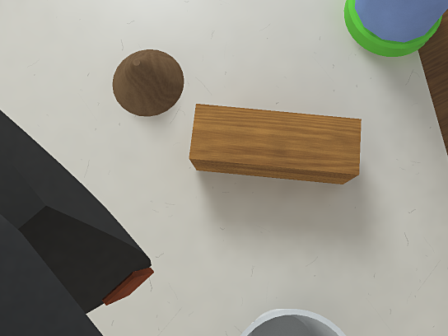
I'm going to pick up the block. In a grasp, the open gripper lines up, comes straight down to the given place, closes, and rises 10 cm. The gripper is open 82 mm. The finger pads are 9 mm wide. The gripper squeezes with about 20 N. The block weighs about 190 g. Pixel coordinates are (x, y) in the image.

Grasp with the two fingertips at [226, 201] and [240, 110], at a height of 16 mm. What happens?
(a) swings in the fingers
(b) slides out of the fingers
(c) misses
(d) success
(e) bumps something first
d
